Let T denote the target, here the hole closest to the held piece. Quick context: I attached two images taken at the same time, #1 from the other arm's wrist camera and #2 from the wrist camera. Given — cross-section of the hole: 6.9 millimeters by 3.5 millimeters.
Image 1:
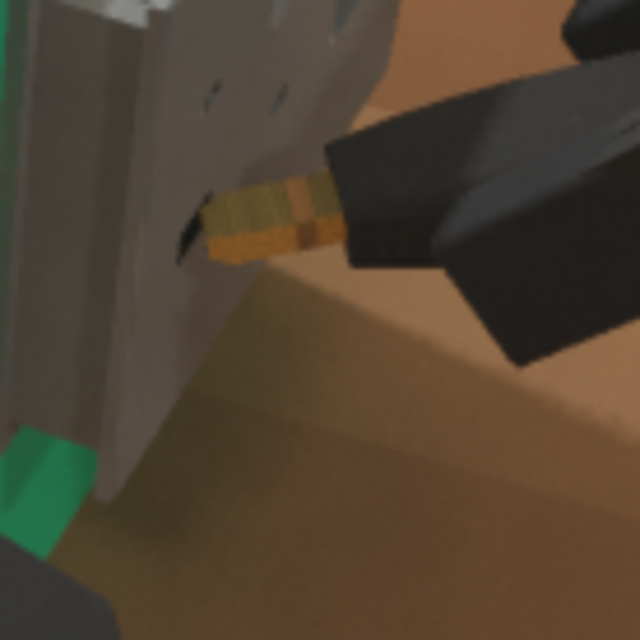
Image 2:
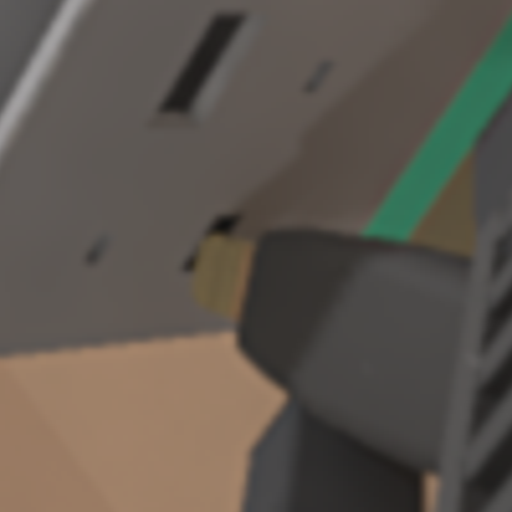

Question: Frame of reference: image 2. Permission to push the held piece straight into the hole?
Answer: No. Tilt the held piece's tail end 17° left and 29° away from the camera, pivoting on its tip. Twist it 2° counterclockwise, as seen from its tail end. Shift the held piece 1.8 mm right. Then slide it straight in.
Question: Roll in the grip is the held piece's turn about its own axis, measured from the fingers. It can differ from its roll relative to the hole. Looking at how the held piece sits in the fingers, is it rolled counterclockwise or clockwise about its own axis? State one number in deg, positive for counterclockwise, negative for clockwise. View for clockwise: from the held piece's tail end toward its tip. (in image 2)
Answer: 4
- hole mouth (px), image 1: (194, 227)
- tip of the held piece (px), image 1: (204, 233)
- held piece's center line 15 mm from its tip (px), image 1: (386, 196)
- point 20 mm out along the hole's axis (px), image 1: (422, 301)
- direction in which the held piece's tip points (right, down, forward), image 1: [-0.98, 0.18, 0.12]
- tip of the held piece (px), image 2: (204, 266)
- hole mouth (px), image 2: (211, 242)
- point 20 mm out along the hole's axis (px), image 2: (342, 402)
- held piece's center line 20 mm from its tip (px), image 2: (340, 319)
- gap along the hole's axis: 1.4 mm
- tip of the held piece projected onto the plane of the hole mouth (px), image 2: (195, 255)
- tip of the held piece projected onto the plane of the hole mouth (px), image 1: (188, 228)
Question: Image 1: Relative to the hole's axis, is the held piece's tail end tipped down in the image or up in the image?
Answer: up
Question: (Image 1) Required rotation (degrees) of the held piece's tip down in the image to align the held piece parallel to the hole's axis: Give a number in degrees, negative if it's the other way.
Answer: -29
